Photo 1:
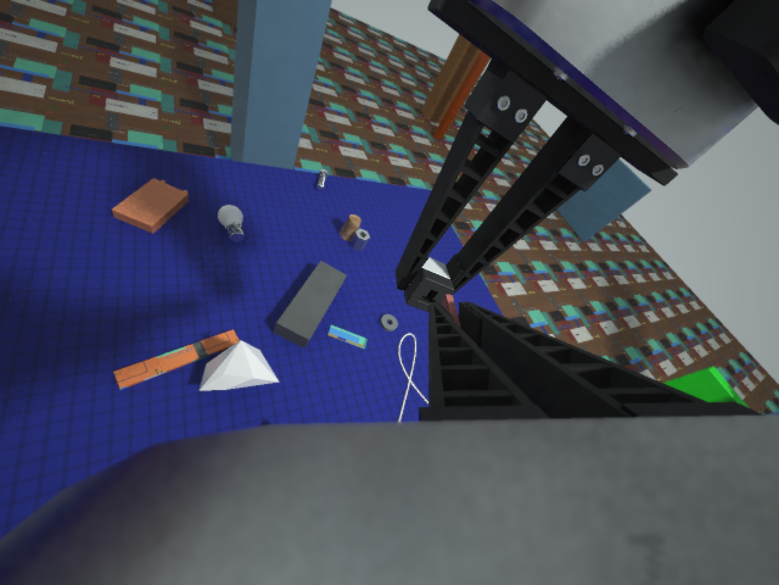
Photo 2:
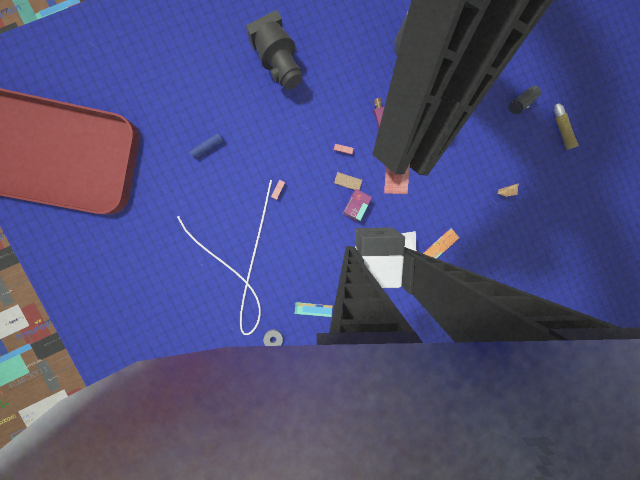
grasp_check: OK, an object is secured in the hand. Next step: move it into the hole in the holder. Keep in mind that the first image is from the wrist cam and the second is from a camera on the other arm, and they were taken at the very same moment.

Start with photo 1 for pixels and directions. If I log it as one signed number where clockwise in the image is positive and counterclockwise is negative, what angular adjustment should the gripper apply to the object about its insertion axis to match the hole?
16°
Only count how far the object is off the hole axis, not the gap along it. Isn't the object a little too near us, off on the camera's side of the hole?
Yes
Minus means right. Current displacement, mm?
-6.7 mm
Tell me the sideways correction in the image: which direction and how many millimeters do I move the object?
Left, 6.7 mm
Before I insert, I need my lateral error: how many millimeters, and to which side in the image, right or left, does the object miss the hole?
6.7 mm, right
